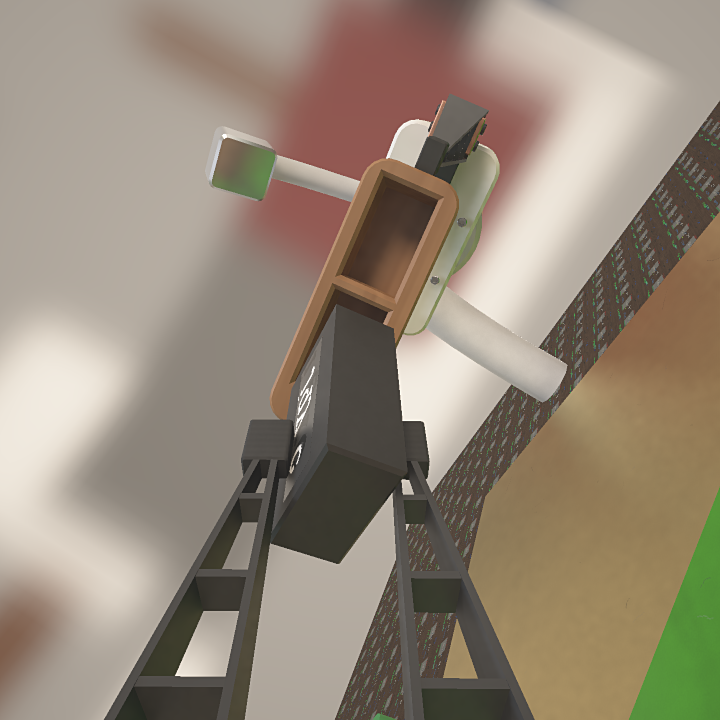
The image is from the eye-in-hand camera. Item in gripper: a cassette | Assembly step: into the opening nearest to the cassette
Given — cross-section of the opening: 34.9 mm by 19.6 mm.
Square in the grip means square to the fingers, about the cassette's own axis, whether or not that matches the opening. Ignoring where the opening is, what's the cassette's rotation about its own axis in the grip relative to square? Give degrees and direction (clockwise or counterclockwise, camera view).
25° clockwise
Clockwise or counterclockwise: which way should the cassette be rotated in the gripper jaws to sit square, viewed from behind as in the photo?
Counterclockwise
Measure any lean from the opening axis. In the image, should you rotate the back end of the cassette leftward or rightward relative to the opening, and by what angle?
Leftward, 5°
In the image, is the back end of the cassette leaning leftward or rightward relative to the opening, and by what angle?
Rightward, 5°
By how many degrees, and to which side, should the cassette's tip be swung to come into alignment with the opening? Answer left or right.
5 degrees, right
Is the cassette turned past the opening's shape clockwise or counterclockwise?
clockwise
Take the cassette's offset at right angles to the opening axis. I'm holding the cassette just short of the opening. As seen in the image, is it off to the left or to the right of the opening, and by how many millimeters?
To the right, 2.4 mm
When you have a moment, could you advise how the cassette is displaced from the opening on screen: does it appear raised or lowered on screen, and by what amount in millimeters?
Lowered, 1.3 mm
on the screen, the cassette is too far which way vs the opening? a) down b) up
a
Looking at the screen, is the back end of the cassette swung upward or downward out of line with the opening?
downward
